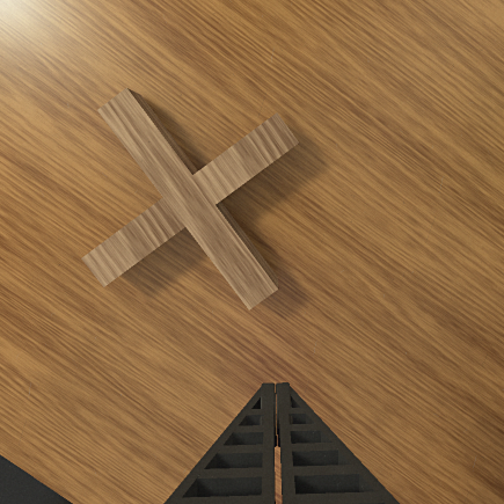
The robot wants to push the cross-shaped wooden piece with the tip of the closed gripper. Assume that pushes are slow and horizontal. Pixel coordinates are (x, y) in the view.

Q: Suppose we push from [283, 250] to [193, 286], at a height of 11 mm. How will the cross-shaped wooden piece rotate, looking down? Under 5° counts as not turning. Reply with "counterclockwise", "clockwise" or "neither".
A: clockwise
